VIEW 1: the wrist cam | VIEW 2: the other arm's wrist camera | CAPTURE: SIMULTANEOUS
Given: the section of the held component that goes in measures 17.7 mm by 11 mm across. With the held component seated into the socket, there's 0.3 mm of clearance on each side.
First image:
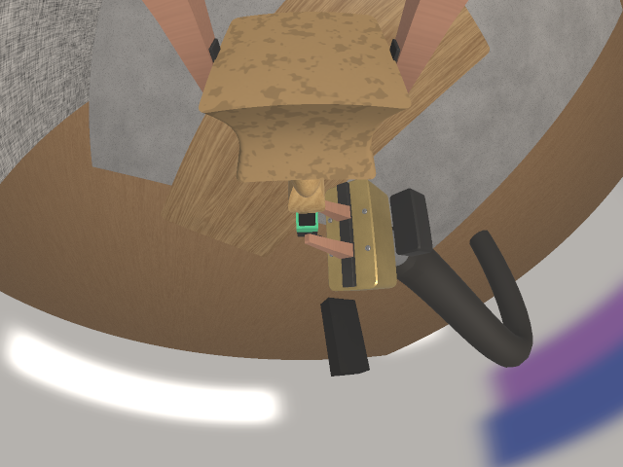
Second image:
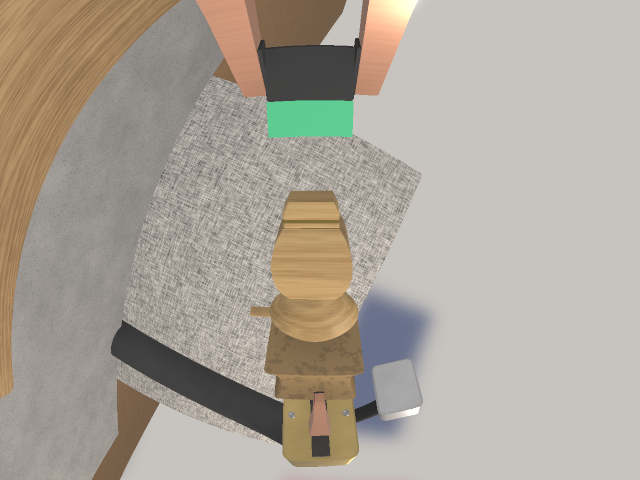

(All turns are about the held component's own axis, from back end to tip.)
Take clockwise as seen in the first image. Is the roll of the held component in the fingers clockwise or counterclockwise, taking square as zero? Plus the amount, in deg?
counterclockwise, 3°
